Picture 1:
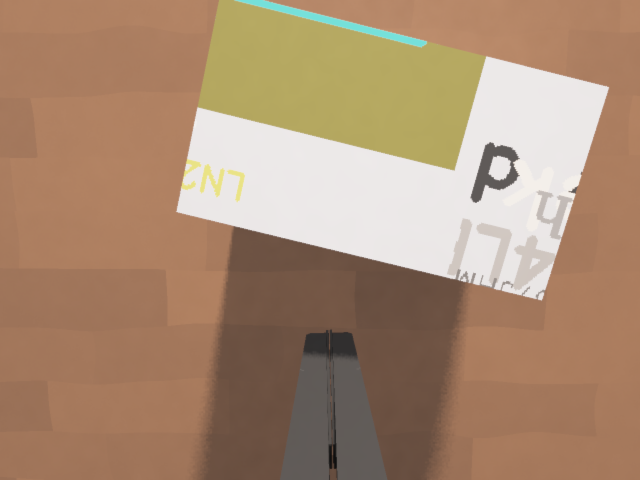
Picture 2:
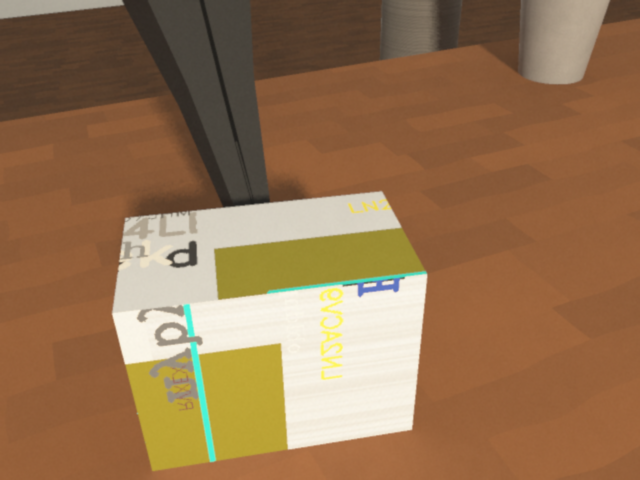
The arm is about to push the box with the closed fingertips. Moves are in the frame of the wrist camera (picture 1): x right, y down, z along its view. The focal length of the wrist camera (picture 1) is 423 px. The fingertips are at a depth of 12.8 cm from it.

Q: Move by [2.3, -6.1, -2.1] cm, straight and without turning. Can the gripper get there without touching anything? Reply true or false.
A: false

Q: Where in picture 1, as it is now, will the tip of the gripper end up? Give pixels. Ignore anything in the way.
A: [422, 123]

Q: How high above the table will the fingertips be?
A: 5.2 cm
